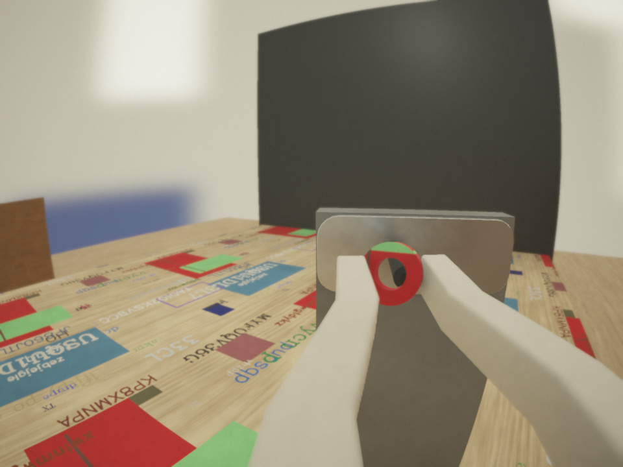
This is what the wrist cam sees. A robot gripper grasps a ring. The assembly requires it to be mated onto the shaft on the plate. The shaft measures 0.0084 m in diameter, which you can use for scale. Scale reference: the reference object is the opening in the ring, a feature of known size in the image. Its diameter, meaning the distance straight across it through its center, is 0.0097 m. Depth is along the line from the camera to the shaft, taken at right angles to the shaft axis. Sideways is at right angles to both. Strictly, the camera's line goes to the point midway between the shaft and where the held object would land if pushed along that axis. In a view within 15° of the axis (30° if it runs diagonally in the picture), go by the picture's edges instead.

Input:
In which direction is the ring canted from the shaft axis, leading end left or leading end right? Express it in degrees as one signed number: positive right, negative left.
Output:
10
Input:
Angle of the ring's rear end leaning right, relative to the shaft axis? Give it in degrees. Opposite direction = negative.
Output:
-10
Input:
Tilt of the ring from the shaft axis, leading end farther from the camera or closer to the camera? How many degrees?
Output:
Farther, 17°
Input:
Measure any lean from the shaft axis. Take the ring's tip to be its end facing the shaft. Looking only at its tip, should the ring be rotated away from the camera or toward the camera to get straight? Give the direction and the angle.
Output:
Toward the camera, 17°
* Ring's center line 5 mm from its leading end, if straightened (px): [394, 277]
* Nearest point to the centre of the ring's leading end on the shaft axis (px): [408, 287]
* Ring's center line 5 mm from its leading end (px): [390, 273]
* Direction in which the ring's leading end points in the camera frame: [0.41, 0.02, 0.91]
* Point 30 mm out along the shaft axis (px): [419, 318]
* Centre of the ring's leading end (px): [393, 272]
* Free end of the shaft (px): [406, 279]
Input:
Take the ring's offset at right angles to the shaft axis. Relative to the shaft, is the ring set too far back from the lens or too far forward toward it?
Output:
Too far forward toward the lens, 6.2 mm.
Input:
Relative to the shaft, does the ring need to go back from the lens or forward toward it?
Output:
Back from the lens, 6.2 mm.
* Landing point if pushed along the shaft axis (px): [391, 265]
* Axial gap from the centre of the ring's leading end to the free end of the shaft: 7.3 mm
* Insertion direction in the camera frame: [0.15, -0.19, 0.97]
